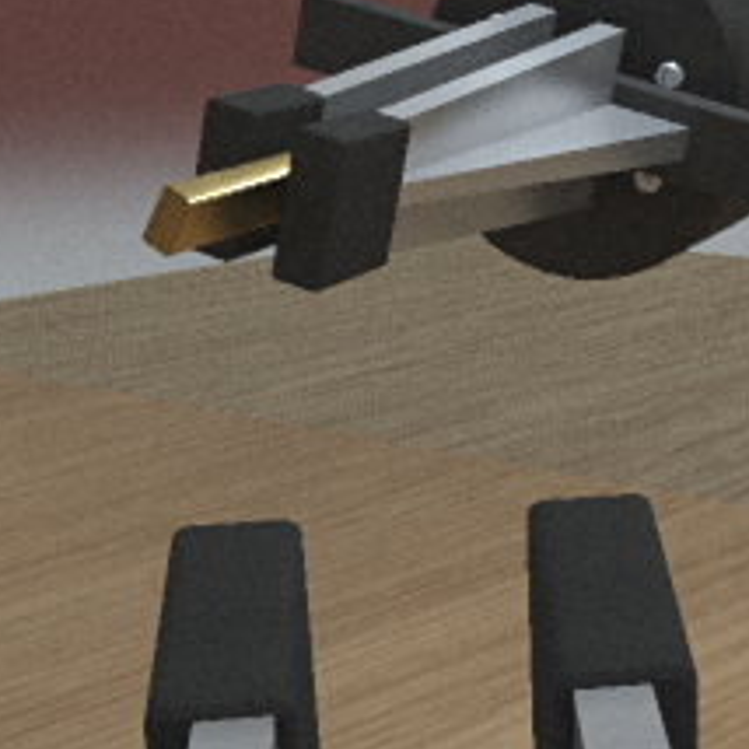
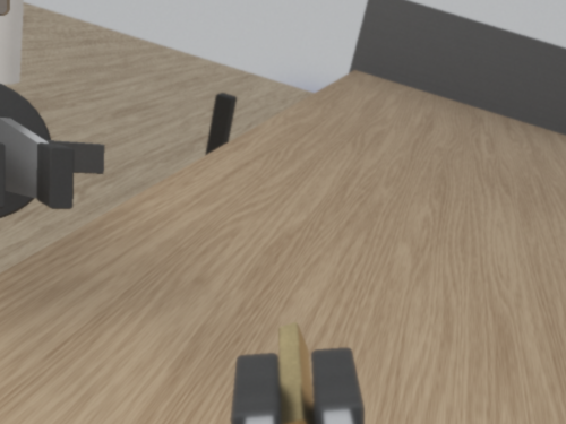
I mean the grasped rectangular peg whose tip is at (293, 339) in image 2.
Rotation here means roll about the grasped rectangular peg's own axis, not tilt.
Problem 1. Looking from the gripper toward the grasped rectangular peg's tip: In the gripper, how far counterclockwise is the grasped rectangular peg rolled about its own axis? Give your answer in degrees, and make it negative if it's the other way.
17
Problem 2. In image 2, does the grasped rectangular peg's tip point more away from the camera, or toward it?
away
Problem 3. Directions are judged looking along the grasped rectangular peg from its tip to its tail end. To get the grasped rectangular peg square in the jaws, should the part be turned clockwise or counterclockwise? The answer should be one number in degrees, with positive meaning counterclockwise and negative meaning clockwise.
17
